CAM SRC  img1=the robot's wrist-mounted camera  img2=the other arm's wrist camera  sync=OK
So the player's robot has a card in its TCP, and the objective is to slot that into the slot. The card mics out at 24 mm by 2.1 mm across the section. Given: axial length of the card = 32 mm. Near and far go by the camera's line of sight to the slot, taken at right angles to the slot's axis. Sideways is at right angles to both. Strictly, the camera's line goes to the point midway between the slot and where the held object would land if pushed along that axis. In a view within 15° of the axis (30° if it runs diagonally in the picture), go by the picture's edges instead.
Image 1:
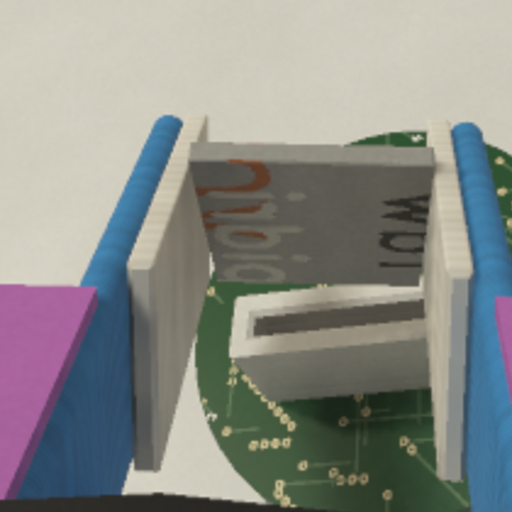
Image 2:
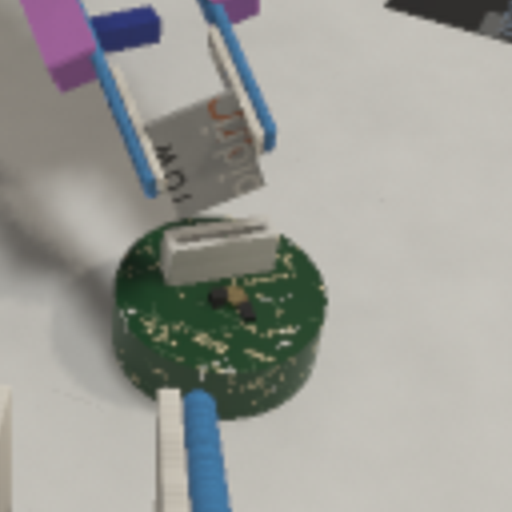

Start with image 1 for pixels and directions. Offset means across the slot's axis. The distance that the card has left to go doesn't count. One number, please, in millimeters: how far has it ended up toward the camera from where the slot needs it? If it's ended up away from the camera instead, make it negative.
+1 mm
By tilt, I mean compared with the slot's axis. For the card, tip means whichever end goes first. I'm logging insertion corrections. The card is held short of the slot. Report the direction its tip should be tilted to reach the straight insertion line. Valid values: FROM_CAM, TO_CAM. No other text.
TO_CAM
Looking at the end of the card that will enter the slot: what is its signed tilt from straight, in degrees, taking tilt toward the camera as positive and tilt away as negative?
-16°
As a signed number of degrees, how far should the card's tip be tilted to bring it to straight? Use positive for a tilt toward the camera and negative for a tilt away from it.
+16°
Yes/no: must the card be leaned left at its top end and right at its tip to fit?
yes
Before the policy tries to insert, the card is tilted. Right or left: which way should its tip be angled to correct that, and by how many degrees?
Right, 11 degrees
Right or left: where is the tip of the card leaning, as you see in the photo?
left
